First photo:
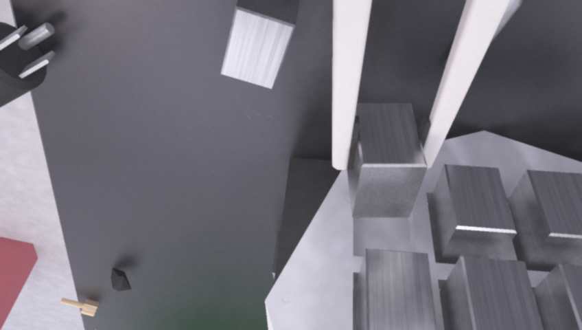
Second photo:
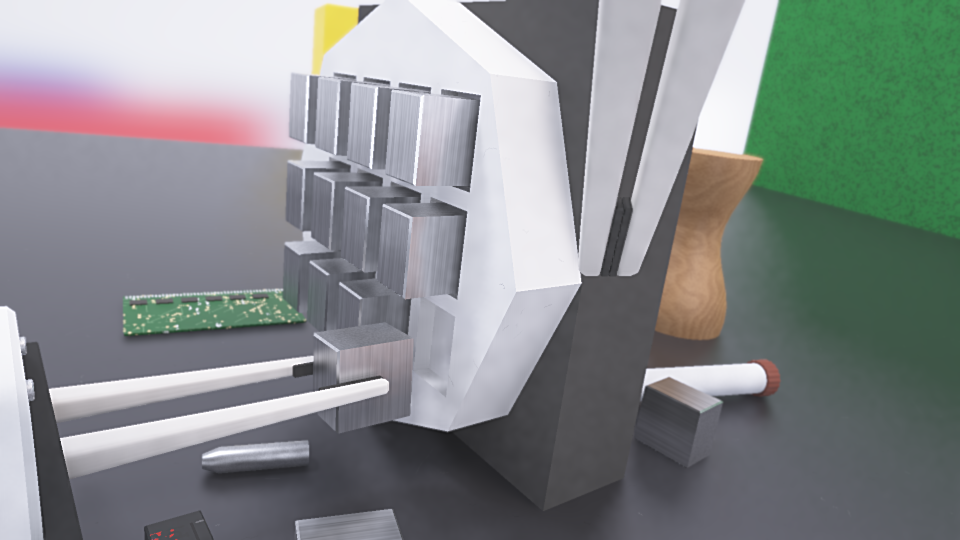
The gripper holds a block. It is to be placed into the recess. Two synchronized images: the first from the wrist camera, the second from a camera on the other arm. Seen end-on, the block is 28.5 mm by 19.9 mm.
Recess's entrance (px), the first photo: [383, 221]
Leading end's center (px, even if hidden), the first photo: [375, 186]
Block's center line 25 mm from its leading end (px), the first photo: [386, 139]
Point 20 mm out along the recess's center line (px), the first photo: [391, 191]
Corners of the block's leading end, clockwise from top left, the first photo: [347, 158], [394, 158], [406, 217], [353, 217]
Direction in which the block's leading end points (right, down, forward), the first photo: [0.00, 0.65, 0.76]
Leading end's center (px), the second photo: [399, 367]
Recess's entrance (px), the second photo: [433, 345]
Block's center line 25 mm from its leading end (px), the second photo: [334, 380]
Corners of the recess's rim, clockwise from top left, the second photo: [420, 295], [455, 316], [445, 397], [413, 371]
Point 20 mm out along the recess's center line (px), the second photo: [386, 353]
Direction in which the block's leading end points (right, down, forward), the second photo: [0.80, -0.07, 0.60]
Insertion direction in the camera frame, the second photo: [0.80, -0.07, 0.60]
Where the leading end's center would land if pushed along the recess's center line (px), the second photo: [440, 359]
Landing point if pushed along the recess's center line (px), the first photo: [369, 213]
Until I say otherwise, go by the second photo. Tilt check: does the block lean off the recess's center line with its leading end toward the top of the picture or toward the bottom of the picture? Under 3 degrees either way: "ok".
ok
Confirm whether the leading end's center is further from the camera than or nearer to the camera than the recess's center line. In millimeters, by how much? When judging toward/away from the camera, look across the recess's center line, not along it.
Nearer, 3 mm
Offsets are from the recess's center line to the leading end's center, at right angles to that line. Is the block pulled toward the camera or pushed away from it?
pulled
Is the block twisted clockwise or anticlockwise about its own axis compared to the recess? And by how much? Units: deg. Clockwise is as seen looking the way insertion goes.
Anticlockwise, 5 degrees
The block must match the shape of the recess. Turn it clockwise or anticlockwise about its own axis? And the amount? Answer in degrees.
Clockwise, 5 degrees
